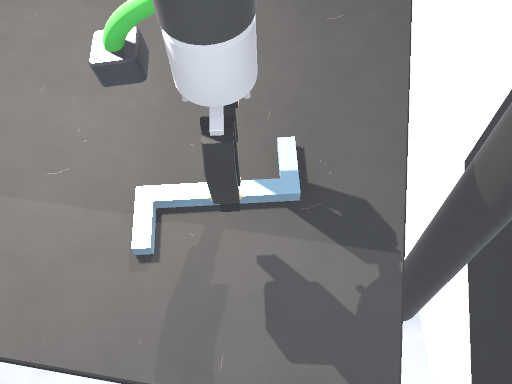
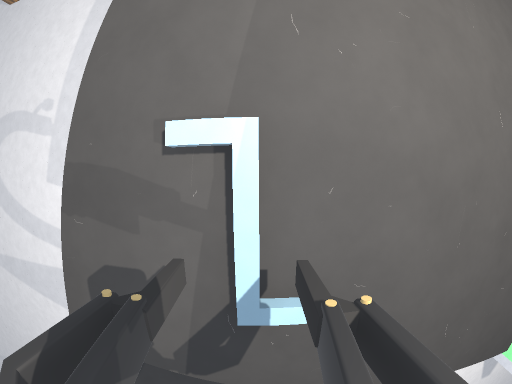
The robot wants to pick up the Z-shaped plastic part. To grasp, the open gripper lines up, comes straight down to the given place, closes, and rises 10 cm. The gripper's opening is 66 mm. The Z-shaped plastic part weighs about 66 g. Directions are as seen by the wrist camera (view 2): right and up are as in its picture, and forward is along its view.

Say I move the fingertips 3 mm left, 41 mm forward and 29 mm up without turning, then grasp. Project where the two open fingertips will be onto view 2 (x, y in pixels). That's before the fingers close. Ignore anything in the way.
(194, 217) and (283, 217)

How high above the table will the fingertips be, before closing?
8 mm

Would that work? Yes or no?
Yes

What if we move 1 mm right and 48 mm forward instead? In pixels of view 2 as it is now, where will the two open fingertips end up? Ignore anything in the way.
(203, 252) and (287, 253)

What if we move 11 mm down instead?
(186, 288) and (295, 290)

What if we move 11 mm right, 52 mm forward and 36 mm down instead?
(218, 292) and (297, 292)

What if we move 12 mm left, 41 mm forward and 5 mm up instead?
(185, 247) and (271, 249)

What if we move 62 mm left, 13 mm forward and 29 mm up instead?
(108, 218) and (194, 221)

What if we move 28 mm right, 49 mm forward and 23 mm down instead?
(237, 280) and (319, 278)
